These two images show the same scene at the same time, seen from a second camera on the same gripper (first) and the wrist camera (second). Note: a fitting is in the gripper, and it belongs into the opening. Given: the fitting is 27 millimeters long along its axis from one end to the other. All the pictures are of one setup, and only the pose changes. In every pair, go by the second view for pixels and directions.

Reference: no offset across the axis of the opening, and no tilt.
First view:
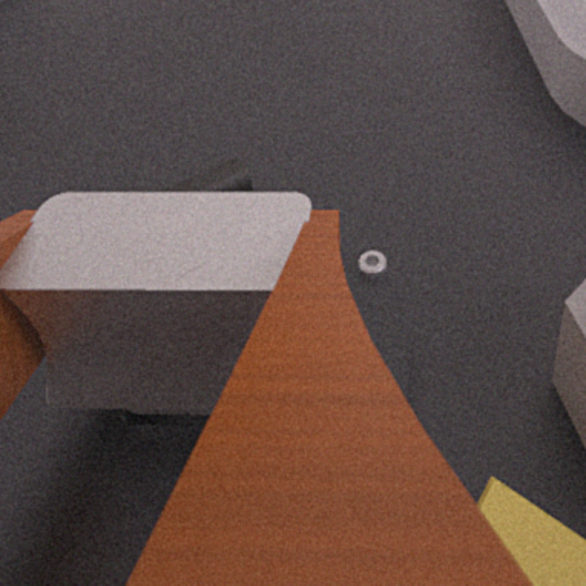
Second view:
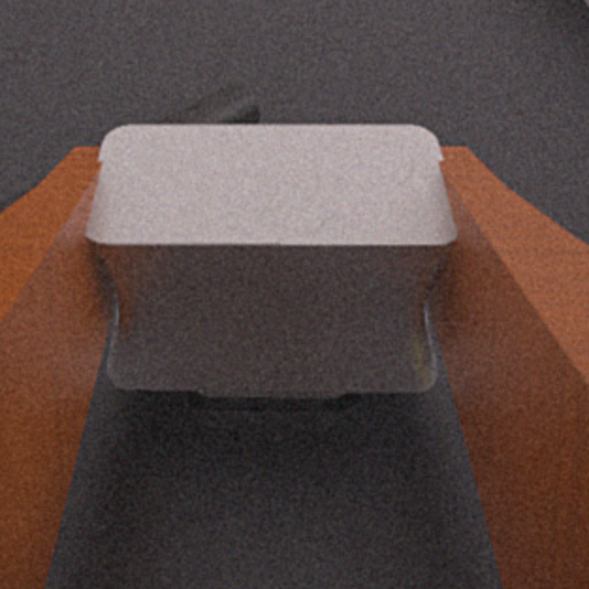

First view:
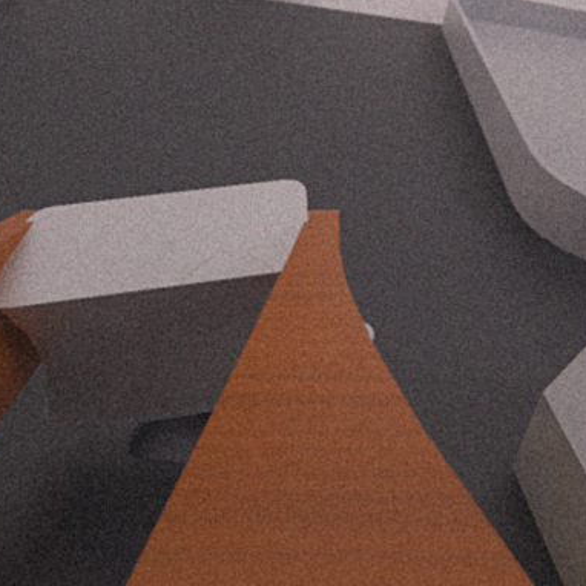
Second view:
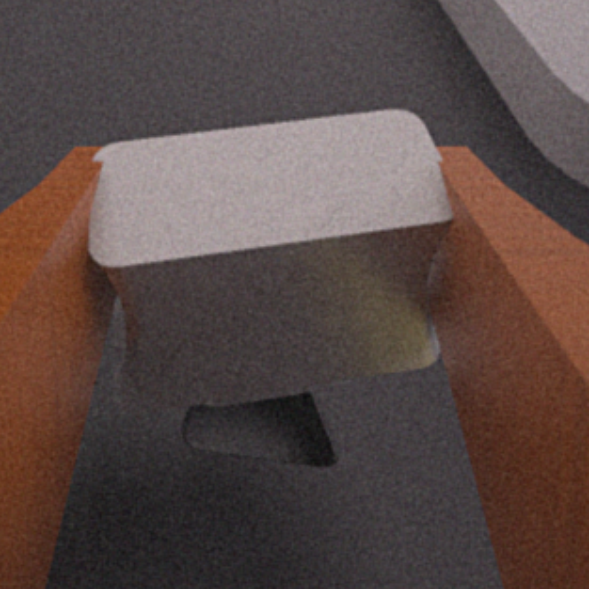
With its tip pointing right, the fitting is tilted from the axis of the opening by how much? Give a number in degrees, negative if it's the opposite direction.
11
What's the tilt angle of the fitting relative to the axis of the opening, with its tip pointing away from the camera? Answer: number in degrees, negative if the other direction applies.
11
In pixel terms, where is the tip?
(271, 356)
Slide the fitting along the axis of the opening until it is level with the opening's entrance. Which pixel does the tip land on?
(251, 420)

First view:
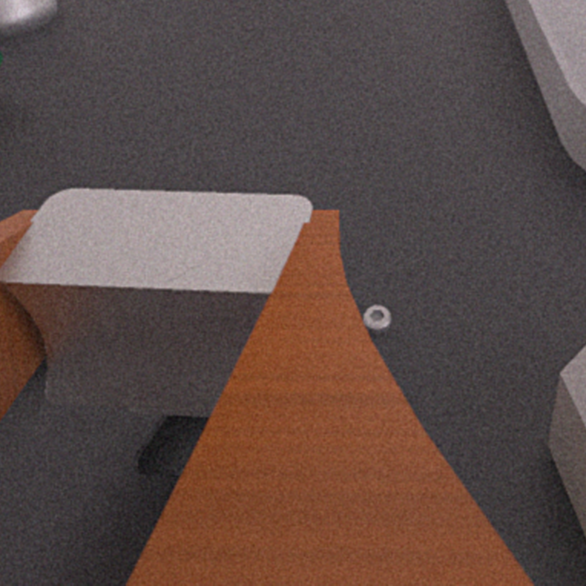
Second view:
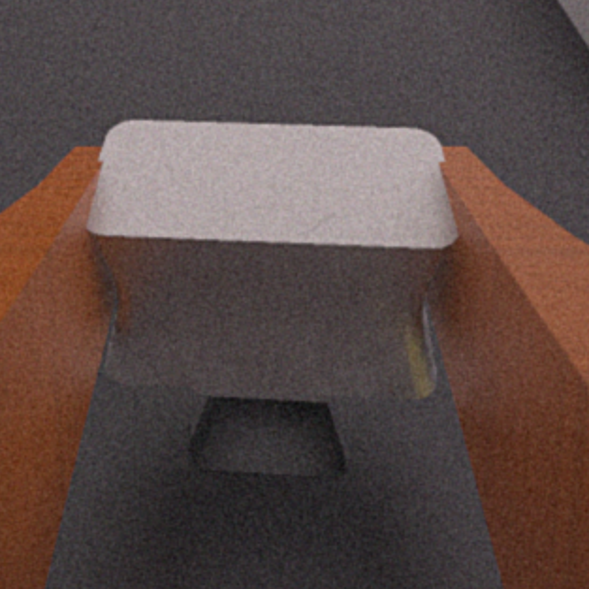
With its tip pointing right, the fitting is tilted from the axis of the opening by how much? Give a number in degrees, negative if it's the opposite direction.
0
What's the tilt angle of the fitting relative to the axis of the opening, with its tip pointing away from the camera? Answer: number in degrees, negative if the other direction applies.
0
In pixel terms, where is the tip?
(270, 358)
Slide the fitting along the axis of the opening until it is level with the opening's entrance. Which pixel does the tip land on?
(271, 416)

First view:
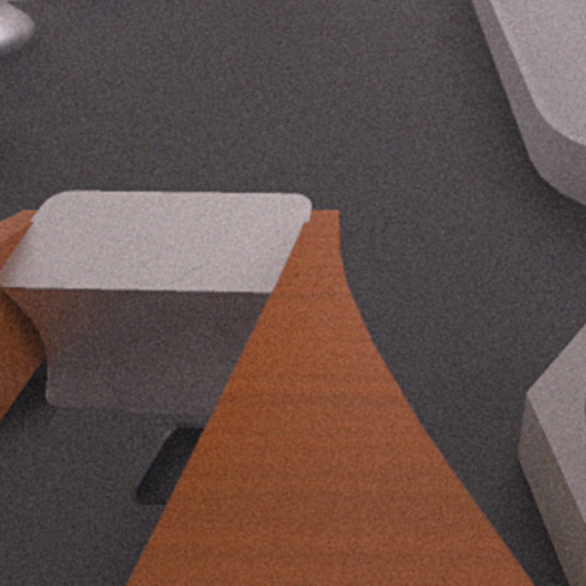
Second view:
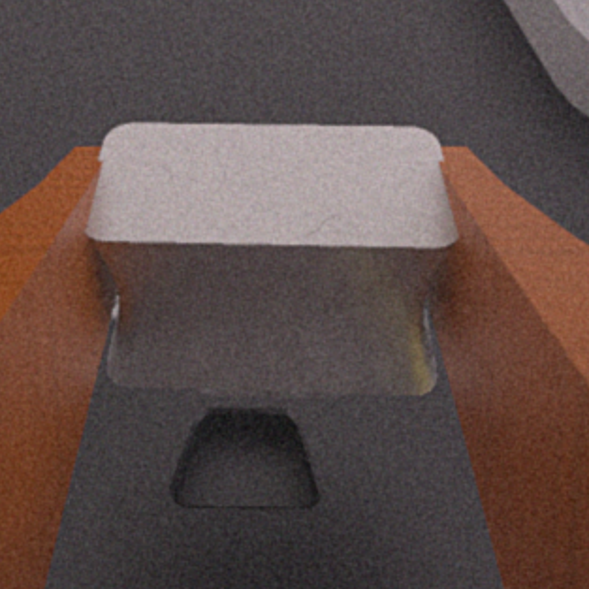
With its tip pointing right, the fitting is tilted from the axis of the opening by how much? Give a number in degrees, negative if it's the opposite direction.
0
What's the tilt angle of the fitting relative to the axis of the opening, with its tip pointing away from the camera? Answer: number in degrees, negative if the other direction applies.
0
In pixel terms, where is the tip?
(271, 356)
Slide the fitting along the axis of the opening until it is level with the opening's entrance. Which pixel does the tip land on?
(271, 460)

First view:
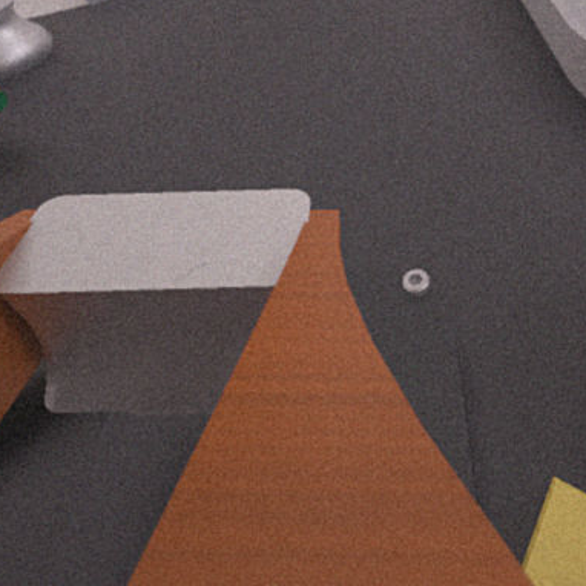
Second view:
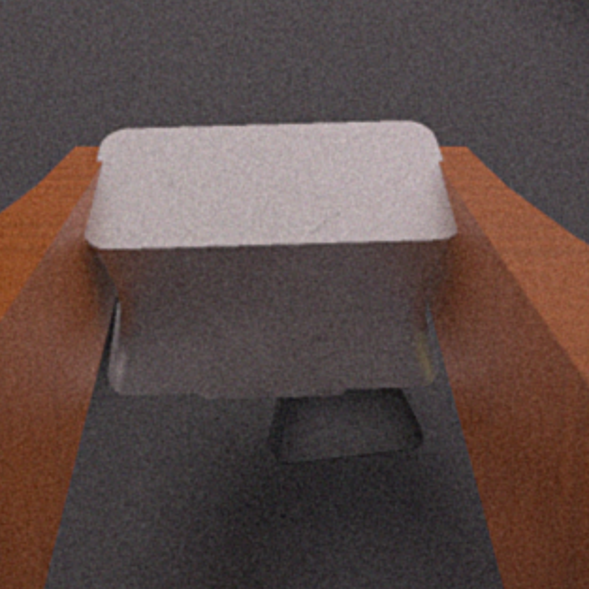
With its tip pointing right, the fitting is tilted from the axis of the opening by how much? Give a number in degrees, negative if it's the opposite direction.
-9
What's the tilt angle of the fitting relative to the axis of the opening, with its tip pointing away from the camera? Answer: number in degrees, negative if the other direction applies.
0
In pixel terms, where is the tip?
(271, 356)
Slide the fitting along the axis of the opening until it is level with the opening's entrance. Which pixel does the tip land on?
(287, 414)
